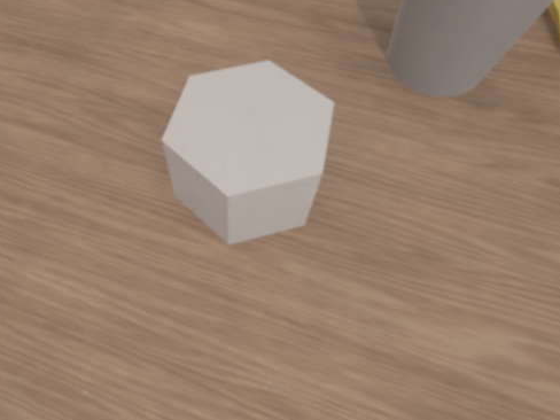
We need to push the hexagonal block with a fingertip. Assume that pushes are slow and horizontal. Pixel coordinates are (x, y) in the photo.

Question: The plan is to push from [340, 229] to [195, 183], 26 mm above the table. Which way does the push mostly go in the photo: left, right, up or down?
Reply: left

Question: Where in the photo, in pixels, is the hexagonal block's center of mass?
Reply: [248, 152]

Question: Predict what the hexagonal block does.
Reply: It slides, and turns clockwise by about 50° (seen from above).
